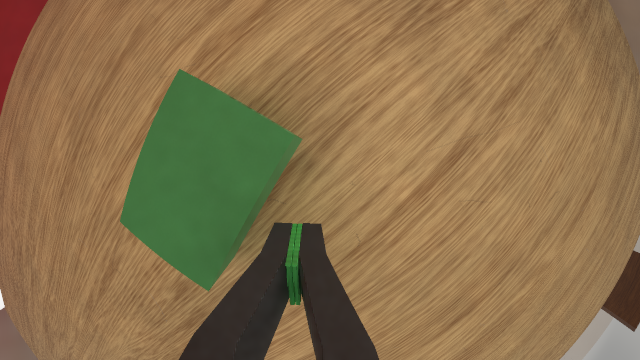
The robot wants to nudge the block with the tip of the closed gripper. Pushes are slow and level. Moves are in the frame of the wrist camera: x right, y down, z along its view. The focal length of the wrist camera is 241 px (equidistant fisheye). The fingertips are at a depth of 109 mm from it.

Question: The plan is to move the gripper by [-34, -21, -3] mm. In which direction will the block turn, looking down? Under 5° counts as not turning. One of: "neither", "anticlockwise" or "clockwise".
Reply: neither
